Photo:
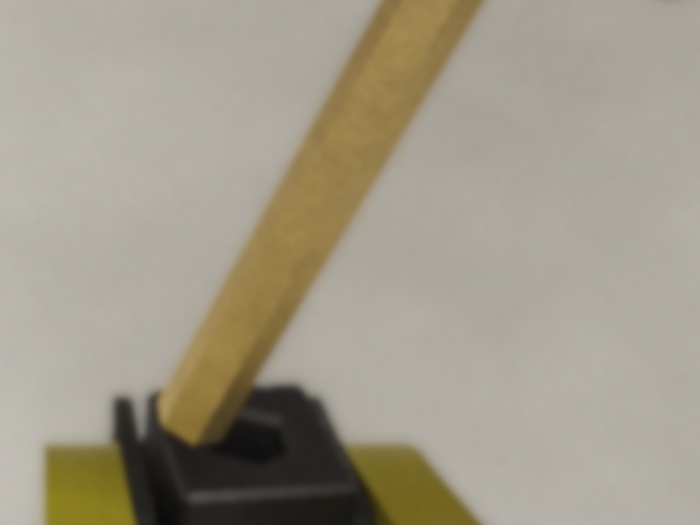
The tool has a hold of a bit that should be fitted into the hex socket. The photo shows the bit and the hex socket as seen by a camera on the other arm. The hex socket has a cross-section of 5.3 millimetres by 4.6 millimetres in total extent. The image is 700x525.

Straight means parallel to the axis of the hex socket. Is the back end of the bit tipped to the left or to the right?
right
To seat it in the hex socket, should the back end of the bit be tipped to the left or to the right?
left
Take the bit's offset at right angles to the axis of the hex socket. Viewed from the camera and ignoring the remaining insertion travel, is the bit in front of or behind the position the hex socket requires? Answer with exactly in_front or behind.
in_front
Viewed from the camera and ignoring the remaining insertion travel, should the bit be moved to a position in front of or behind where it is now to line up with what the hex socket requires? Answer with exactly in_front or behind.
behind
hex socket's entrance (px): (247, 434)
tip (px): (186, 424)
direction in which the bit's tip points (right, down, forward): [-0.36, 0.77, 0.53]
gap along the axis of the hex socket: 1.6 mm
